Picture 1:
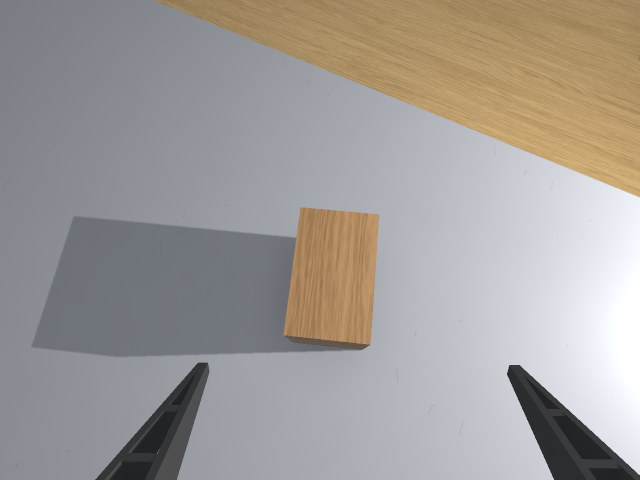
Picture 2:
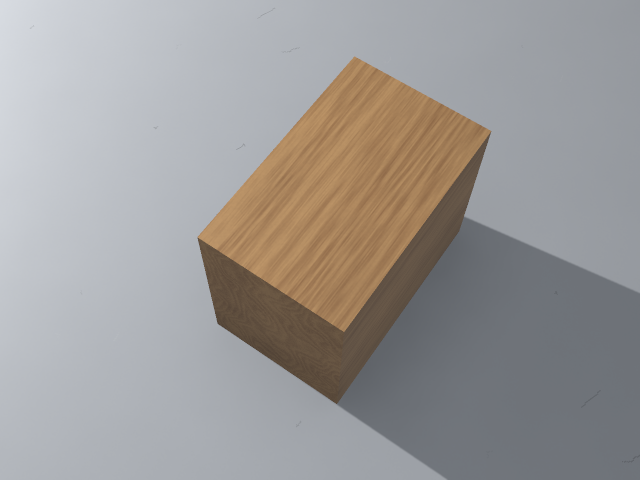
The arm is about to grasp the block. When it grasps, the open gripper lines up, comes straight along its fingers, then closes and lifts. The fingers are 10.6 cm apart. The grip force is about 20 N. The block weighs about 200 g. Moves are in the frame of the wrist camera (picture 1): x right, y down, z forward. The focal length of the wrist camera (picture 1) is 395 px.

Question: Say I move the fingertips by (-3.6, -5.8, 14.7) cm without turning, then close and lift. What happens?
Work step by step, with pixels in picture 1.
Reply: Open fingertips: (216, 222) and (362, 222)
Their height above the table: 5.7 cm
Way in: a finger hits the block at (367, 237).
Answer: A finger hits the block on the way in.

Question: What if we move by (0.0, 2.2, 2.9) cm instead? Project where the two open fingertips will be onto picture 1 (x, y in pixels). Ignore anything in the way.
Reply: (226, 397) and (474, 400)
